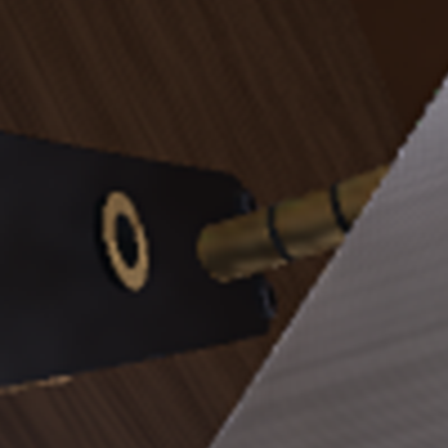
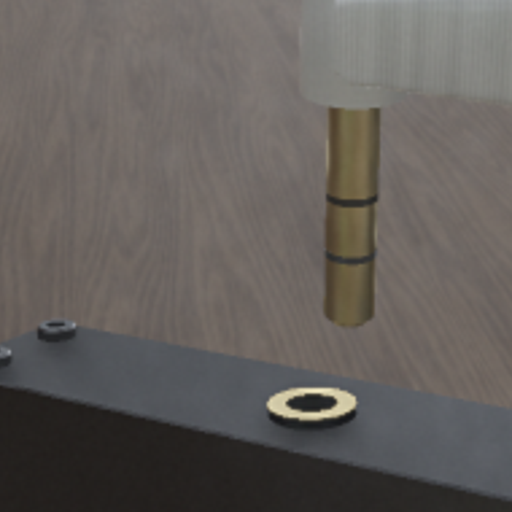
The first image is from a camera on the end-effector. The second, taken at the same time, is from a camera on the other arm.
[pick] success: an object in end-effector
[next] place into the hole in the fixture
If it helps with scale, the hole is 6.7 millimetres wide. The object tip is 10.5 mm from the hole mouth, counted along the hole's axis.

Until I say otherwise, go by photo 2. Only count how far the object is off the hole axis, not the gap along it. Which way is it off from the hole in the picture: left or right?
Right
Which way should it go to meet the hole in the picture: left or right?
Left
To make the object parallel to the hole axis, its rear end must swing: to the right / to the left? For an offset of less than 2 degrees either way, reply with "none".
Left
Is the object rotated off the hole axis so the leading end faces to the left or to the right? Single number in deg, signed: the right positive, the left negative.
-2
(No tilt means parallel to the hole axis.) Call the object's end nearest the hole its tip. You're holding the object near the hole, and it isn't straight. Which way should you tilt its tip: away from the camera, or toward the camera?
toward
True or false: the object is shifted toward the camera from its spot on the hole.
False
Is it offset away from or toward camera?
Away
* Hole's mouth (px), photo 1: [126, 240]
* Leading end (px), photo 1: [208, 256]
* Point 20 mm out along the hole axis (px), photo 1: [292, 208]
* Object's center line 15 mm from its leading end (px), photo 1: [330, 216]
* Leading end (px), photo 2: [348, 319]
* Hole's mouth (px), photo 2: [312, 403]
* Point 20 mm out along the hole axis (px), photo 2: [307, 250]
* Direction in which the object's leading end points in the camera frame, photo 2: [0.01, 0.90, 0.43]
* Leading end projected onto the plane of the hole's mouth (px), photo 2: [350, 398]
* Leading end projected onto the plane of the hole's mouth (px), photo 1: [120, 272]
